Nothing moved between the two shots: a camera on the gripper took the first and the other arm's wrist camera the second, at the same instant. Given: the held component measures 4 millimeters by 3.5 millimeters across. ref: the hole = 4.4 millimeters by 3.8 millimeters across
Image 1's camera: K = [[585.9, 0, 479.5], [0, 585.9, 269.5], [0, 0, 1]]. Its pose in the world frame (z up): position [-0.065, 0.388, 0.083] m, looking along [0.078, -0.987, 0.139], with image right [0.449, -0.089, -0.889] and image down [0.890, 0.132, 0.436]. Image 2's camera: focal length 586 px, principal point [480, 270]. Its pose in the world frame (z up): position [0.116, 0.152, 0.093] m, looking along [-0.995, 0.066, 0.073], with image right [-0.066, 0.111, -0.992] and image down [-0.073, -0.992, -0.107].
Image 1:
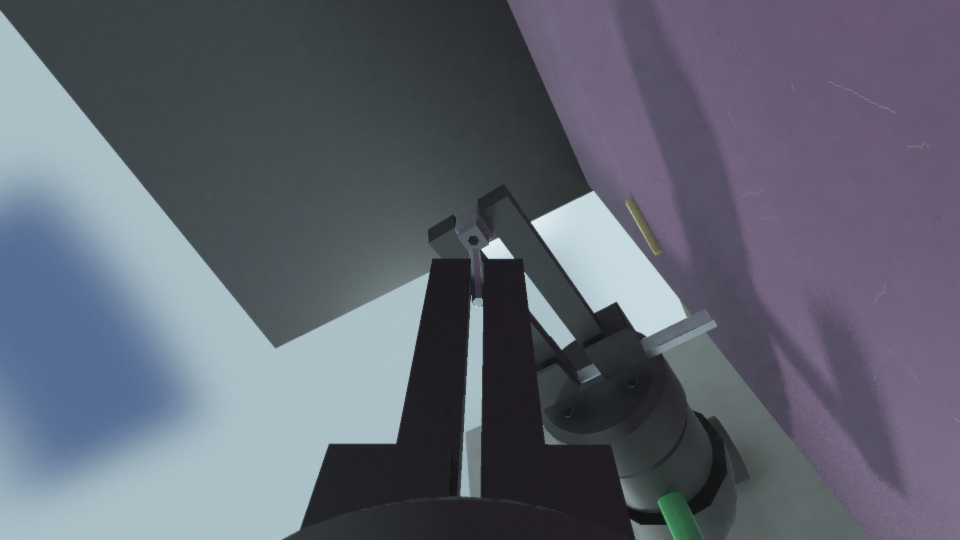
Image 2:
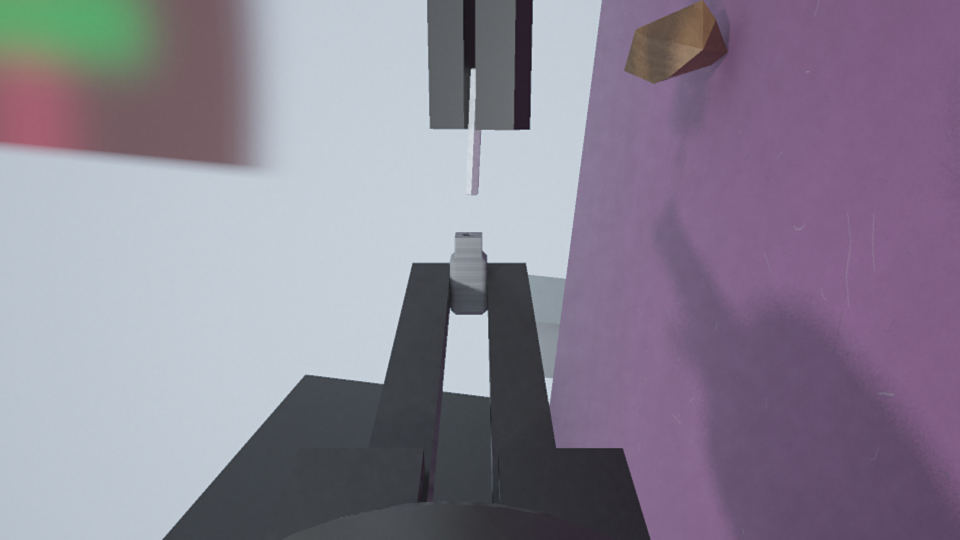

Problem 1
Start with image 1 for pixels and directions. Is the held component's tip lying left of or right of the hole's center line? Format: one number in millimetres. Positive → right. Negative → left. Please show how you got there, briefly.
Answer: Leading end at [474, 252], hole at [473, 240]
Gap along the axis ≈ 12.2 mm
Pushed straight in, it lands at [475, 238]
Its miss has a component of 1.8 px right
Scale that way ≈ 2.72 px/mm
Offset = 1.8 / 2.72 = 0.7 mm
=> 0.7
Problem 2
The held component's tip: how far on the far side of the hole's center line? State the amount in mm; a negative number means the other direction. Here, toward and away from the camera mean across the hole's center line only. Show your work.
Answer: Image 1: leading end at [474, 252], hole at [473, 240]
Image 2: leading end at [472, 194], hole at [468, 234]
Let g be the gap along the axis, d the offset away from image 1's camera, and s the offset to the right in image 1
s ≈ 0.6 mm
In image 1 it looks 4.1 mm out along the axis: 0.41 g + 0.91 d = 4.1
In image 2 it looks 12.0 mm out along the axis: 0.98 g - 0.16 d - 0.12 s = 12.0
Solving: g = 12.2 mm, d = -1.0 mm
=> -1.0
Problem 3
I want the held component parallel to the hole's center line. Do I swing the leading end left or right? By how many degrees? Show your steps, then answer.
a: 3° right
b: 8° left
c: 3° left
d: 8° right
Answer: Leading end at [474, 252]
30 mm back along its center line: [477, 293]
If it were straight, that would be at [472, 294]
The difference has a component of 4.8 px right
At about 3.3 px/mm, that's 4.8 / 3.3 = 1.5 mm
Its rear end leans asin(1.5 / 30) = 3° that way, so its leading end points left
=> a
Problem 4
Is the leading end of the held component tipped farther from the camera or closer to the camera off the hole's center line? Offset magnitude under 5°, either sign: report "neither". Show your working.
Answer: Leading end at [474, 252]
30 mm back along its center line: [477, 293]
If it were straight, that would be at [472, 294]
The difference has a component of 1.3 px closer to the camera
At about 2.89 px/mm, that's 1.3 / 2.89 = 0.4 mm
Its rear end leans asin(0.4 / 30) = 1° that way, so its leading end points farther from the camera
=> neither
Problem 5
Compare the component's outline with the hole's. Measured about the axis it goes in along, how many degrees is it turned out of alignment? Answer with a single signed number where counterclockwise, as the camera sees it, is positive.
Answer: -9 degrees
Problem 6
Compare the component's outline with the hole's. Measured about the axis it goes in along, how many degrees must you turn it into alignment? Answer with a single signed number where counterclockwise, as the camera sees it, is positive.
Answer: +9 degrees
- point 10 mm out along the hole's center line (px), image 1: [472, 252]
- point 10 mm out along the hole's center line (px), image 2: [468, 201]
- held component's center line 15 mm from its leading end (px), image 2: [474, 143]
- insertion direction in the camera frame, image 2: [0.00, 0.97, 0.26]
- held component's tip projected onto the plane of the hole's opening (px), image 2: [472, 234]
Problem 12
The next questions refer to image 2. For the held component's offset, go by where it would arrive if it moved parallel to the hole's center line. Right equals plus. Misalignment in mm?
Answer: 1.0 mm
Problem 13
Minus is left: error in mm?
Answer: 1.0 mm
